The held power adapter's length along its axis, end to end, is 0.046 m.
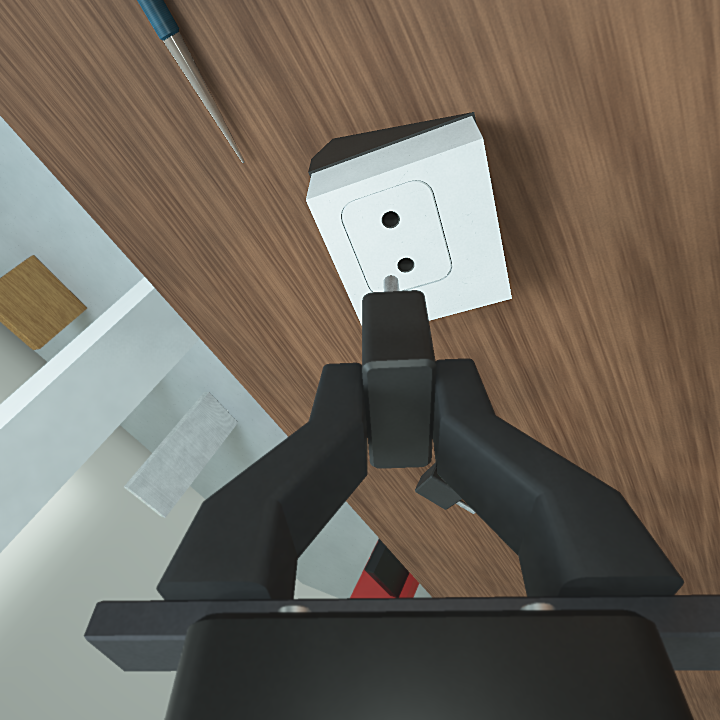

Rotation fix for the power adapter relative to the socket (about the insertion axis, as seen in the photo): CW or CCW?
CCW
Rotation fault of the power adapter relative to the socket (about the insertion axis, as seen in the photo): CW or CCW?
CW
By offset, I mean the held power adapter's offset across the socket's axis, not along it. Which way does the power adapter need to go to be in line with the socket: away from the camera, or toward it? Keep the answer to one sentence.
It needs to go toward the camera.
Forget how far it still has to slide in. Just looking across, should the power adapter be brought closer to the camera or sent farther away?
closer
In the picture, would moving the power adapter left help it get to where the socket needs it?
No
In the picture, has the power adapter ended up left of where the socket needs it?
Yes
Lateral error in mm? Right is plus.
-4 mm
